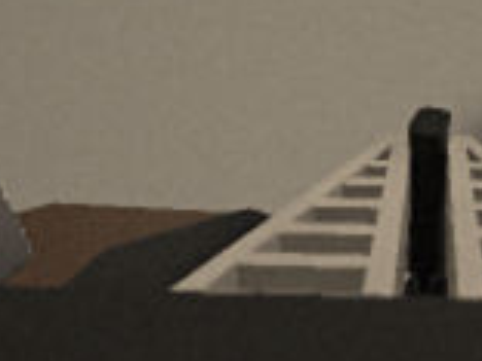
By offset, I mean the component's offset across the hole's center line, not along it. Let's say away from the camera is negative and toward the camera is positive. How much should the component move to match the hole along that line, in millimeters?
+2 mm
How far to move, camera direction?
2 mm toward the camera.
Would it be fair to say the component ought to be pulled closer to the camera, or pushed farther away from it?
pulled
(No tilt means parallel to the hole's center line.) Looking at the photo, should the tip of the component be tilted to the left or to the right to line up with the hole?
To the right.
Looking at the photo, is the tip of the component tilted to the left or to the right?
To the left.
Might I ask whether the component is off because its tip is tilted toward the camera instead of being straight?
No
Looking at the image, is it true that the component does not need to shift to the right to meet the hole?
No
